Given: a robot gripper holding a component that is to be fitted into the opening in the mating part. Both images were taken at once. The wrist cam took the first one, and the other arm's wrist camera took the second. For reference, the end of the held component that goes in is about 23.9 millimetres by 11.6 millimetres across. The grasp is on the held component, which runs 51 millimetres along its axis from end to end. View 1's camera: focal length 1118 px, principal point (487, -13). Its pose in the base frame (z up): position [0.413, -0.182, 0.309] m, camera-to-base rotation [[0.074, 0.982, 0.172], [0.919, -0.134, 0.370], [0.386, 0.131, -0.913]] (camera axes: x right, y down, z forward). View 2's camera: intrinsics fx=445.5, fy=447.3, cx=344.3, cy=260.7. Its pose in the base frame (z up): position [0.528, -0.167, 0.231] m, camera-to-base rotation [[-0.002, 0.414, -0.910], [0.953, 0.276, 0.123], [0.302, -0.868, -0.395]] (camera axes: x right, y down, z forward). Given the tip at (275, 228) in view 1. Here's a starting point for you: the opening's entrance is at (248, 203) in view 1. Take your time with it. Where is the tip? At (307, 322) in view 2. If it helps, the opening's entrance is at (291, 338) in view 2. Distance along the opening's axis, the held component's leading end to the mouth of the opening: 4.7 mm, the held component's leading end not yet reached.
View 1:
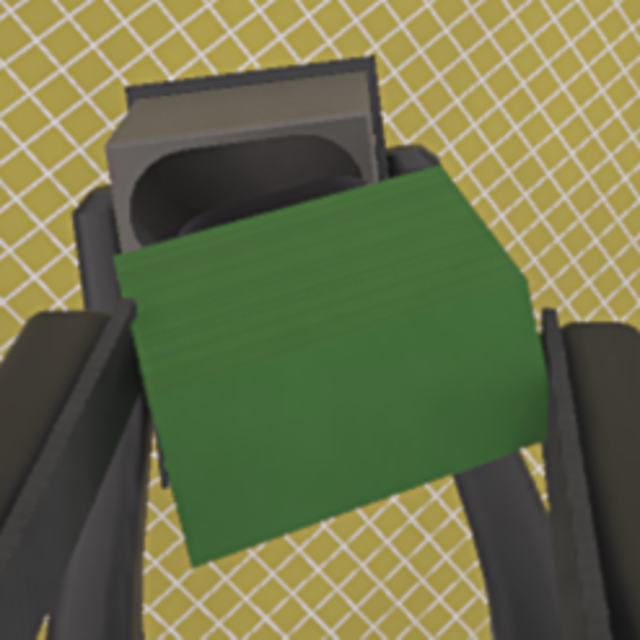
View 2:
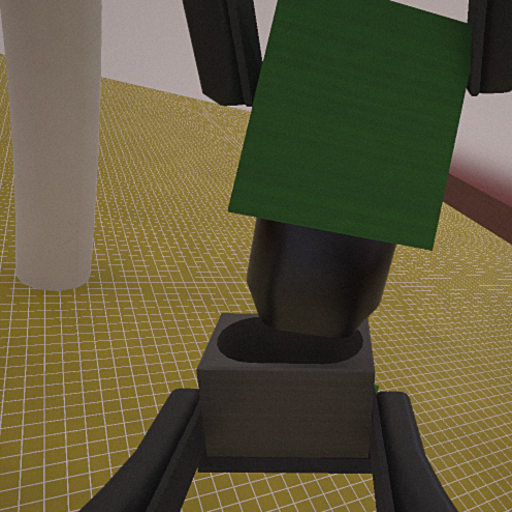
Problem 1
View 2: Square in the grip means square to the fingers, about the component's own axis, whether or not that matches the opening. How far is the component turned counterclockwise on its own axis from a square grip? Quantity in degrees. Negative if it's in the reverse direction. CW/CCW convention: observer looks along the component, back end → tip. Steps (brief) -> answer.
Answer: Across its tip, its midline runs from (259, 315) to (353, 329)
Square in the fingers, that would run from (261, 310) to (353, 334)
So it's rolled about 14° counterclockwise
Answer: +14
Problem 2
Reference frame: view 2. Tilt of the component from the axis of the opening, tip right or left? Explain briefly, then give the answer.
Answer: Tip at (307, 322)
50 mm back along its center line: (375, 17)
If it were straight, that would be at (308, 2)
The difference has a component of 70.0 px right
At about 7.16 px/mm, that's 70.0 / 7.16 = 9.8 mm
Its back end leans asin(9.8 / 50) = 11° that way, so its tip points left
Answer: left
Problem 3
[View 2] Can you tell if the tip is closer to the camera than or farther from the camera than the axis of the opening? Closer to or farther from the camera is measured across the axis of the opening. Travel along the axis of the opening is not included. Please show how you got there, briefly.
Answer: View 2: tip at (307, 322), opening at (291, 338)
View 1: tip at (275, 228), opening at (248, 203)
Let g be the gap along the axis, d the offset away from view 2's camera, and s the offset to the right in view 2
s ≈ 3.0 mm
In view 2 it looks 2.7 mm out along the axis: 0.83 g + 0.56 d - 0.01 s = 2.7
In view 1 it looks 2.2 mm out along the axis: 0.35 g - 0.85 d - 0.38 s = 2.2
Solving: g = 4.6 mm, d = -2.0 mm
Answer: closer
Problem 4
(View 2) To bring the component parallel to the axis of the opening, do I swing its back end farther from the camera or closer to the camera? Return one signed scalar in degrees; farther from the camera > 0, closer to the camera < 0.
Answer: -4
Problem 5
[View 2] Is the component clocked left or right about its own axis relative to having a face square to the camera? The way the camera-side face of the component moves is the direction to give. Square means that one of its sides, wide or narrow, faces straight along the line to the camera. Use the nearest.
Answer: right
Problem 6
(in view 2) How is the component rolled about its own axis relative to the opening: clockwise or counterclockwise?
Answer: counterclockwise
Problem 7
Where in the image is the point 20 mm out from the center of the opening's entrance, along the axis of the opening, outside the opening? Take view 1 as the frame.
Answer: (232, 274)
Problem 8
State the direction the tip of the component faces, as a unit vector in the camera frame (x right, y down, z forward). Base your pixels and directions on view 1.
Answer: [-0.30, -0.05, 0.95]
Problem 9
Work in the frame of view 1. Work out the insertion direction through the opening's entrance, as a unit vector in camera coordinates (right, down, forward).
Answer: [-0.13, -0.16, 0.98]
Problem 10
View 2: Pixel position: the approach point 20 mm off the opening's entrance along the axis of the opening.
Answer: (289, 239)
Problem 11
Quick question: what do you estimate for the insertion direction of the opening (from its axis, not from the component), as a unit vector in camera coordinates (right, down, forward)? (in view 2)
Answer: [-0.04, 0.91, 0.41]
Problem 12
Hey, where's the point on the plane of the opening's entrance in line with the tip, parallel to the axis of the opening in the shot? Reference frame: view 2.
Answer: (307, 344)
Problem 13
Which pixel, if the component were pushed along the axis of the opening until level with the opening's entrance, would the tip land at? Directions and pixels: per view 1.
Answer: (278, 213)
